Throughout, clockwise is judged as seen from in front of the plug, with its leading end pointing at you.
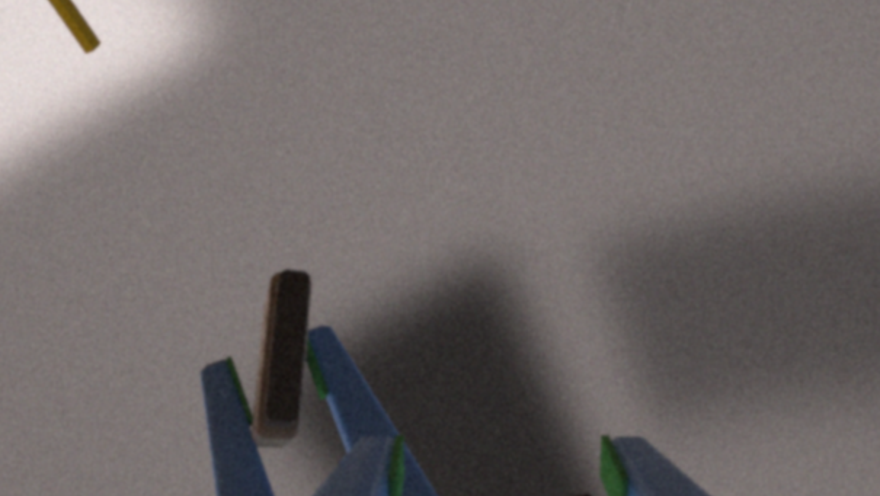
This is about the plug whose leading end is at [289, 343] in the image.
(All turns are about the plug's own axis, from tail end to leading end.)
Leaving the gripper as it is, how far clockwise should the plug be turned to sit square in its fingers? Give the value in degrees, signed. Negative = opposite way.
-25
